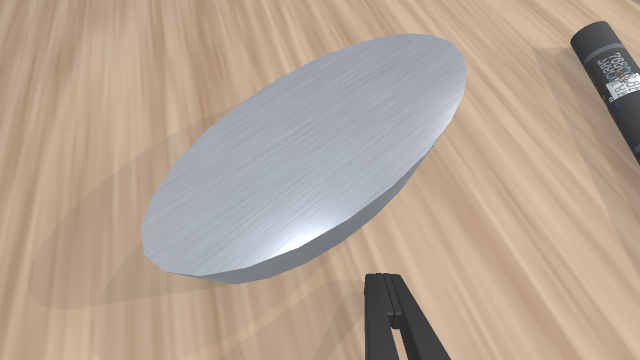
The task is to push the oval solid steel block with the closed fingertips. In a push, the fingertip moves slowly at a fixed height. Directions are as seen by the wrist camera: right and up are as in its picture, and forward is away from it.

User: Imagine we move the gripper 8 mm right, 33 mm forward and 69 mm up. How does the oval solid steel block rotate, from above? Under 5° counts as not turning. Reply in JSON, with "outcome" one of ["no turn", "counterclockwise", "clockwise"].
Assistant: {"outcome": "counterclockwise"}

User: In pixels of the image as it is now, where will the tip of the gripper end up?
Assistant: (380, 115)

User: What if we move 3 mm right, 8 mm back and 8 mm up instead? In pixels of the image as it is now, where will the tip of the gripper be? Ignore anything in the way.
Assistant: (394, 263)

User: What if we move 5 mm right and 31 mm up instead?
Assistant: (393, 195)

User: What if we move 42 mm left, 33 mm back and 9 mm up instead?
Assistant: (239, 296)

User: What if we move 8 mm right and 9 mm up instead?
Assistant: (402, 254)

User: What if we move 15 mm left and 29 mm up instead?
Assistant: (340, 200)
